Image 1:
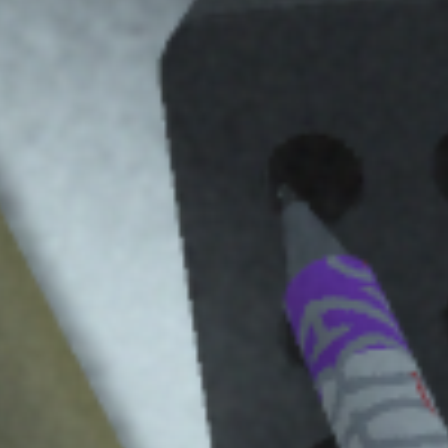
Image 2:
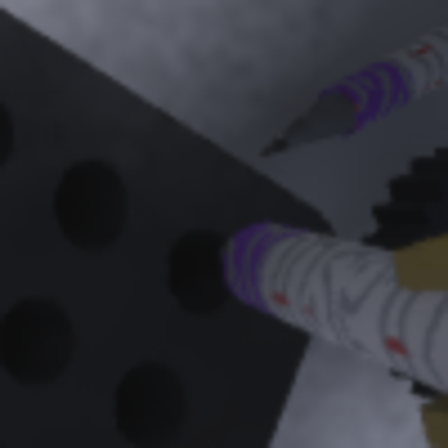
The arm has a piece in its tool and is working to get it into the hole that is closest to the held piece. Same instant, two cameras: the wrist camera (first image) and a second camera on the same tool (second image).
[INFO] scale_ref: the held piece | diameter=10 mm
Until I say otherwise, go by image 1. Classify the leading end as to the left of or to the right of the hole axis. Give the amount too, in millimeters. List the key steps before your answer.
Leading end at (284, 187), hole at (312, 181)
Gap along the axis ≈ 1.5 mm
Pushed straight in, it lands at (285, 184)
Its miss has a component of 25.8 px to the left
Scale that way ≈ 8.8 px/mm
Offset = 25.8 / 8.8 = 2.9 mm
Answer: left, 2.9 mm
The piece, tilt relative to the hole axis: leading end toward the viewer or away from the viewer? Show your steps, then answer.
Leading end at (284, 187)
30 mm back along its center line: (357, 356)
If it were straight, that would be at (262, 280)
The difference has a component of 66.2 px away from the viewer
At about 9.43 px/mm, that's 66.2 / 9.43 = 7.0 mm
Its back end leans asin(7.0 / 30) = 13° that way, so its leading end points toward the viewer
Answer: toward
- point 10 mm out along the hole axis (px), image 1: (307, 208)
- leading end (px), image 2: (220, 249)
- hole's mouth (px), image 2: (205, 271)
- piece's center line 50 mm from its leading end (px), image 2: (361, 297)
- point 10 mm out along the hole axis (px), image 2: (258, 271)
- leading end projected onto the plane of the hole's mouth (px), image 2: (213, 249)
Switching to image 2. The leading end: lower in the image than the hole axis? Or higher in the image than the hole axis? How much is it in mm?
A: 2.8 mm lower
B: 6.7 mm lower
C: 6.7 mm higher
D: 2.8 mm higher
D
